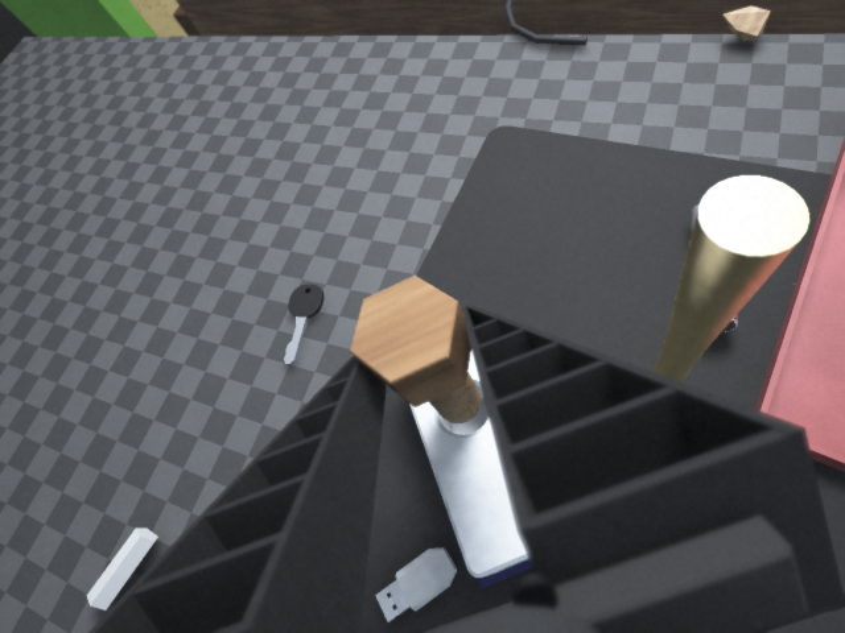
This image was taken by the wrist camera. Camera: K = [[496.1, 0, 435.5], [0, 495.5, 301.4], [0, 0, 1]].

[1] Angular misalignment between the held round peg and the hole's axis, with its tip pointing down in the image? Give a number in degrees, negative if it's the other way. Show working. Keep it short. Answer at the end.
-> Tip at (458, 400)
50 mm back along its center line: (424, 355)
If it were straight, that would be at (428, 362)
The difference has a component of 7.2 px up in the image
At about 2.79 px/mm, that's 7.2 / 2.79 = 2.6 mm
Its top leans asin(2.6 / 50) = 3° that way, so its tip points down in the image
Final answer: 3
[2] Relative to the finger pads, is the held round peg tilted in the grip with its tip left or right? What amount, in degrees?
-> 0°
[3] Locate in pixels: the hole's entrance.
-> (462, 407)
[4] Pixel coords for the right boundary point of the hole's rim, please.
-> (489, 405)
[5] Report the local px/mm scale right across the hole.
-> 2.3
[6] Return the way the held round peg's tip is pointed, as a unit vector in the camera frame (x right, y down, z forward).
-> [0.27, 0.48, 0.84]
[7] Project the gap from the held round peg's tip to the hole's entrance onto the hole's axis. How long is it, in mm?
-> 7.4 mm
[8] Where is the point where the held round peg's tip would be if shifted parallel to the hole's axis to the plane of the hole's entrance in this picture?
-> (462, 405)
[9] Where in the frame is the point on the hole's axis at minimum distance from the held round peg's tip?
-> (459, 402)
